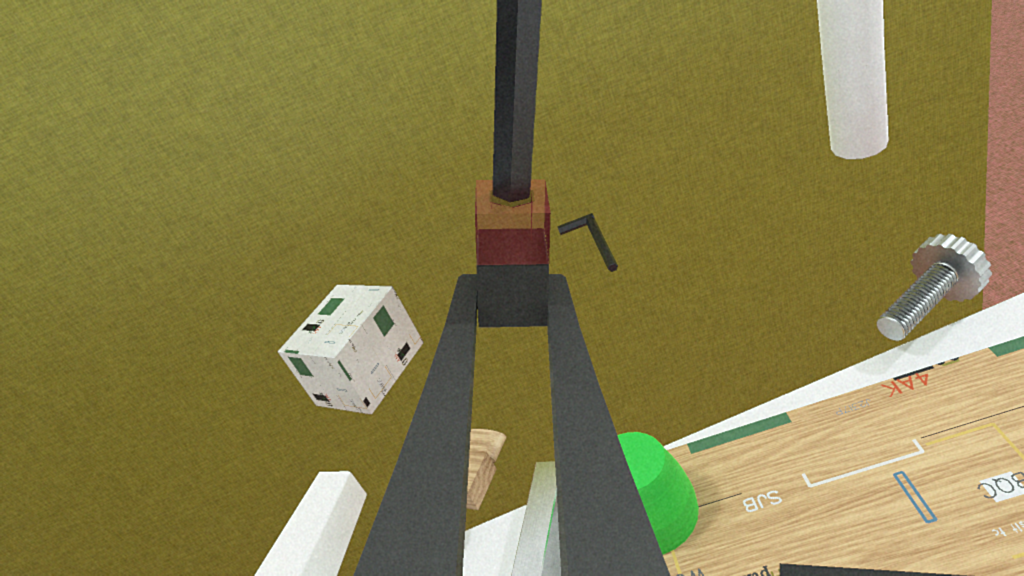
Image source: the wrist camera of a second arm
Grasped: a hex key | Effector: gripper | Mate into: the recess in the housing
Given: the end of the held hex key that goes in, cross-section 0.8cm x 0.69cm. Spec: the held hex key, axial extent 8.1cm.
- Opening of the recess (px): (511, 195)
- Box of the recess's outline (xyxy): [491, 186, 532, 205]
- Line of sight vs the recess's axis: 65 degrees
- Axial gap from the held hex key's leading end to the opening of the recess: 0.6 mm
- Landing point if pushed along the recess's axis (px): (511, 195)

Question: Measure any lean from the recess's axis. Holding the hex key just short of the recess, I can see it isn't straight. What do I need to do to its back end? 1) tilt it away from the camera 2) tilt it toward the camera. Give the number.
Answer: 1

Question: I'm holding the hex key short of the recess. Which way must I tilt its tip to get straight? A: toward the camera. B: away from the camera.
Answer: A

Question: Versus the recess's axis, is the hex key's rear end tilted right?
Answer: Yes

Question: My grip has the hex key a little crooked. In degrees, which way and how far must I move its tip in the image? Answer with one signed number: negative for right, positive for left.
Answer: -2°

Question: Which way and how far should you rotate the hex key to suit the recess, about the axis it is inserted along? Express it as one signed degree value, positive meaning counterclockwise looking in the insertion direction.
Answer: +6°

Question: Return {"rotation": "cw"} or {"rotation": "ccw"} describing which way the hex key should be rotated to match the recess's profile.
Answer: {"rotation": "ccw"}
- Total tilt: 7 degrees
